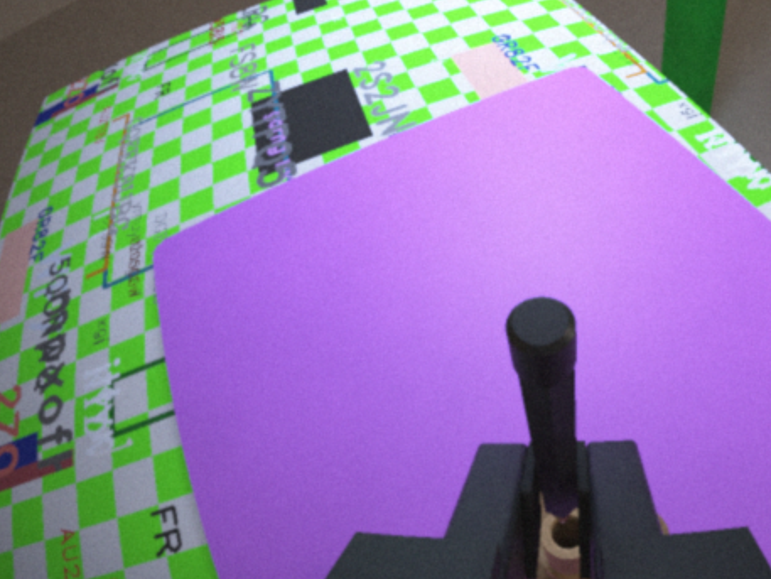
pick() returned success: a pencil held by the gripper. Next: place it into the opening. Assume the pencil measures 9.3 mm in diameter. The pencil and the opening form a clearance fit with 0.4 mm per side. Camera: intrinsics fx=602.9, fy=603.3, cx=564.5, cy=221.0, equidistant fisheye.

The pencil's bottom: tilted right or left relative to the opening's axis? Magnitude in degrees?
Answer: 0°
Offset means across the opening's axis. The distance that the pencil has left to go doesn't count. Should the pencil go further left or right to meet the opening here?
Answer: right
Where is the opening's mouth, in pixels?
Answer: [568, 532]
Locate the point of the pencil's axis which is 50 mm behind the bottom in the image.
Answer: [555, 461]
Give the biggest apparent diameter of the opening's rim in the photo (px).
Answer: 34 px
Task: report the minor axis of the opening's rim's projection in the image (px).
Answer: 32 px
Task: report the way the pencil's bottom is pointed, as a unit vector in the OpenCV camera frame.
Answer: [0.02, 0.68, 0.73]
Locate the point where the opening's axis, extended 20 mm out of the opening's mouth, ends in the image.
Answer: [566, 516]
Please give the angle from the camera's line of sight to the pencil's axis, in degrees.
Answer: 14°
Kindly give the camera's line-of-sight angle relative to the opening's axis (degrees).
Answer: 13°
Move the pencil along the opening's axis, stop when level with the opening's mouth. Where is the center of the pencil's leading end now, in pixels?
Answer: [564, 533]
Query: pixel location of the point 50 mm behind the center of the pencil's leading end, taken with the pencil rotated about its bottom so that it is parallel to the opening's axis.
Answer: [555, 461]
